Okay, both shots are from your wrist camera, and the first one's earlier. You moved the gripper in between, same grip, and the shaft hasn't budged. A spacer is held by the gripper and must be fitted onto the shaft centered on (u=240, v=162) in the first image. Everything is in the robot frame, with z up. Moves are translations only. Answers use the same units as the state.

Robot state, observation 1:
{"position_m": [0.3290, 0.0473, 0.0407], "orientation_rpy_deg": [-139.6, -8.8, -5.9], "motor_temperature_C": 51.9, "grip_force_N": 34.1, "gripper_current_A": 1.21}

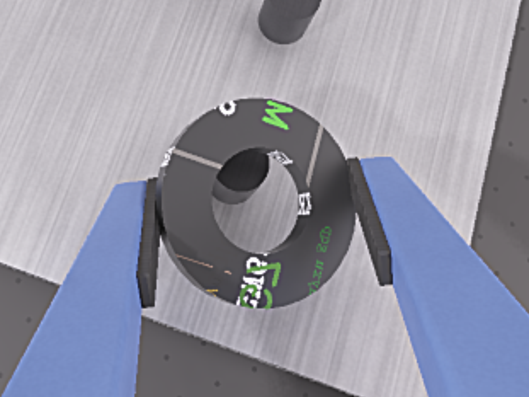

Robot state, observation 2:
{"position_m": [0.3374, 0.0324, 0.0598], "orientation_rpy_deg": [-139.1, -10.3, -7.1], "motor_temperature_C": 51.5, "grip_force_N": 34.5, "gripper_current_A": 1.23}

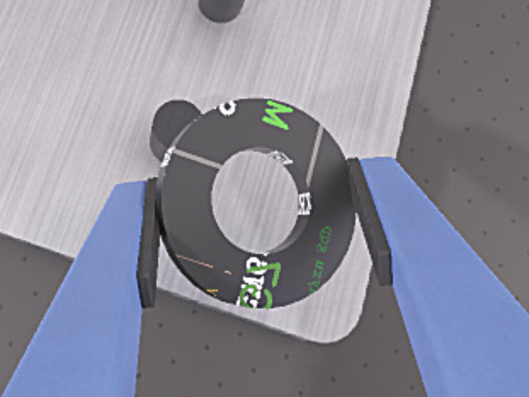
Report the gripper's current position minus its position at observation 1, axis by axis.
[0.0084, -0.0149, 0.0191]
